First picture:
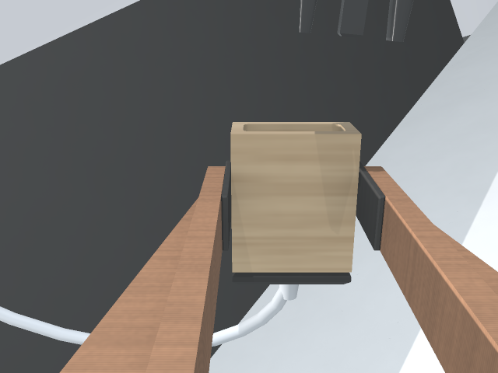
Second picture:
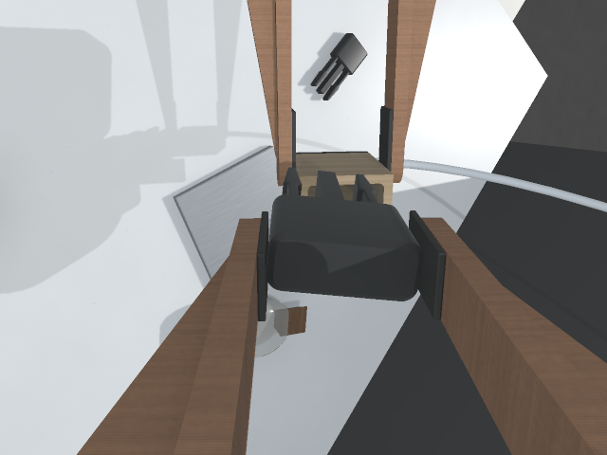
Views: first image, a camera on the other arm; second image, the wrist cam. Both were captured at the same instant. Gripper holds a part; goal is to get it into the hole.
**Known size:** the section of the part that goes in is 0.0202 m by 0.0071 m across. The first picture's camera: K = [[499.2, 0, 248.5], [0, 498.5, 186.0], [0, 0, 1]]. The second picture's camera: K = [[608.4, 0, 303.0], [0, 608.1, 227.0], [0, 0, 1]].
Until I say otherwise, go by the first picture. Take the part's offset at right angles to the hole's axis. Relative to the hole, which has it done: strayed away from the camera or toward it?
toward
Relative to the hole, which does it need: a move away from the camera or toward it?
away
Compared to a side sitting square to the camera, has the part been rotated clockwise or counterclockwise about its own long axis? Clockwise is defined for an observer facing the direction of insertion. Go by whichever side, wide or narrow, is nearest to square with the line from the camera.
Counterclockwise
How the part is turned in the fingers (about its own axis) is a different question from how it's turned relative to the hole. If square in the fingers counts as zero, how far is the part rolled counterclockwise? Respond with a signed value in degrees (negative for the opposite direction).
-6.0
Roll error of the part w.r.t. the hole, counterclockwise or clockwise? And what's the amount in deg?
Clockwise, 6.0 degrees
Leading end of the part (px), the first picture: (349, 36)
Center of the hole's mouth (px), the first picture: (293, 127)
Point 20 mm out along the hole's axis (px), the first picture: (296, 27)
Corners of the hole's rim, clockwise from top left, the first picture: (243, 124), (340, 124), (346, 131), (243, 131)
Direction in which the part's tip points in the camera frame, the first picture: [-0.09, 0.95, 0.31]
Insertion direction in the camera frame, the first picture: [0.00, 0.95, 0.31]
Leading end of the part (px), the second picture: (324, 185)
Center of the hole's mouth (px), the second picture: (346, 198)
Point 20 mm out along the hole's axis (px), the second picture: (361, 220)
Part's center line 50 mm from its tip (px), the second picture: (343, 262)
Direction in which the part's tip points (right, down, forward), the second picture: [-0.03, -0.31, 0.95]
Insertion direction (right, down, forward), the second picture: [-0.12, -0.31, 0.94]
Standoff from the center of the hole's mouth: 18.4 mm
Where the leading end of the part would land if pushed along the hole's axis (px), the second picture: (313, 168)
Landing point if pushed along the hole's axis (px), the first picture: (343, 136)
